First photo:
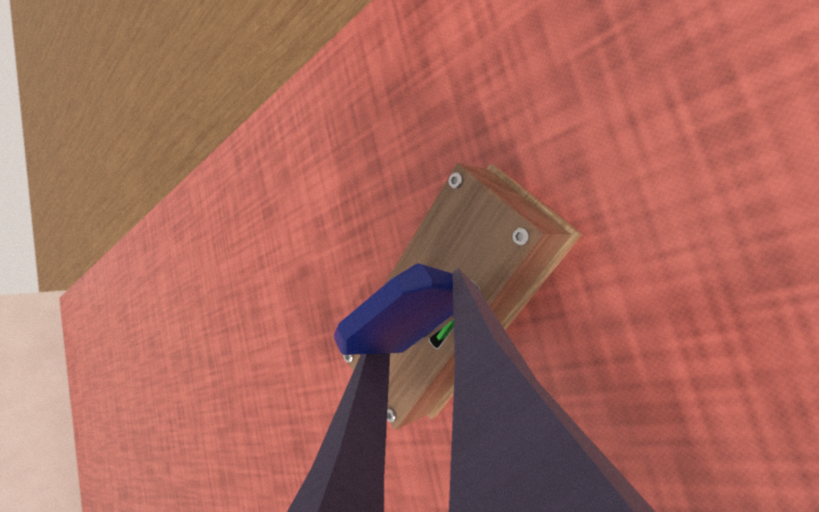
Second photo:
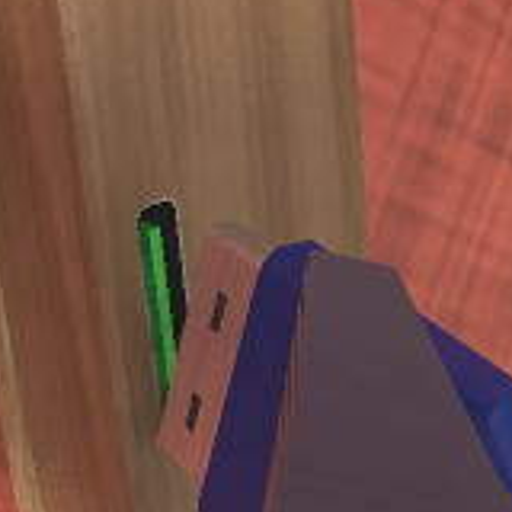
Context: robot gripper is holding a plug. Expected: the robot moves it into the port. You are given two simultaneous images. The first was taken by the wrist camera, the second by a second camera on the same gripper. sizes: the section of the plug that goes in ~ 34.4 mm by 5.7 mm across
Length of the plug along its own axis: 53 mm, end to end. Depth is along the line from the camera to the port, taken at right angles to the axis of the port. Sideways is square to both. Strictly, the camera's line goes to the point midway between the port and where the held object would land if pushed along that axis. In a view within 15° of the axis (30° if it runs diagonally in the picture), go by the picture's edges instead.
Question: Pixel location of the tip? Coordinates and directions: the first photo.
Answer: [445, 317]
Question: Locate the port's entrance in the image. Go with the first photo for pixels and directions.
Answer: [453, 315]
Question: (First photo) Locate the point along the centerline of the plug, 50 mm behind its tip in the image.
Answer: [374, 309]
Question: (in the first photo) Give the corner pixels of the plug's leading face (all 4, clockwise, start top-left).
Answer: [411, 334], [474, 286], [482, 298], [417, 346]
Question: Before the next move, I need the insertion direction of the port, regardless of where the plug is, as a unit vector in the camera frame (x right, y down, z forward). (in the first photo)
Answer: [0.65, -0.03, 0.76]
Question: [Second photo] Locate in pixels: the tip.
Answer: [195, 337]
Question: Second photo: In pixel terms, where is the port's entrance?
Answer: [170, 326]
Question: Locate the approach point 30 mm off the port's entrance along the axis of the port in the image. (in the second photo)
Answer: [326, 399]
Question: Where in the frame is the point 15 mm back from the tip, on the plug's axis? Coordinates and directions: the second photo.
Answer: [272, 398]
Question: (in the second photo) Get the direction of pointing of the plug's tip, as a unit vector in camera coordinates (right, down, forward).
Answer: [-0.66, -0.46, 0.59]
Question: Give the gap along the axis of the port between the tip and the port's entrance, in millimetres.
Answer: 5 mm
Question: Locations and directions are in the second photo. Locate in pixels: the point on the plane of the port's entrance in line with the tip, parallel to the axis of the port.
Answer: [170, 325]
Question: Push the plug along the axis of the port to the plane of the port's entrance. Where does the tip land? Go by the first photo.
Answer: [453, 315]
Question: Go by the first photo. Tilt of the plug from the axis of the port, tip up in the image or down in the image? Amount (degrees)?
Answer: down, 8°
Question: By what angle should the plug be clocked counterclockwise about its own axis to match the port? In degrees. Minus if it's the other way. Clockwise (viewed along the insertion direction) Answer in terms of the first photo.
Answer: 12
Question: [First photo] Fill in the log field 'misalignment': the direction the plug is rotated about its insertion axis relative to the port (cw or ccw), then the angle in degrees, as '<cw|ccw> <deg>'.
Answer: cw 12
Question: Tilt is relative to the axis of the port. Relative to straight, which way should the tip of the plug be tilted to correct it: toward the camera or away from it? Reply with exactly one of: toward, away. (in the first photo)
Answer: toward
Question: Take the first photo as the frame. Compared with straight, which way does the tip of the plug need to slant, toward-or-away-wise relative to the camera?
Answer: Toward the camera
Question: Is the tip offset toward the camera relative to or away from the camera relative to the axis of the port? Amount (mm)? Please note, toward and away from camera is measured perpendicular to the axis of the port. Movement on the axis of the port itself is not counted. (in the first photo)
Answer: 0 mm
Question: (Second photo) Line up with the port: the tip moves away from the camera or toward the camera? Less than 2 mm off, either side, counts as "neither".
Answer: neither
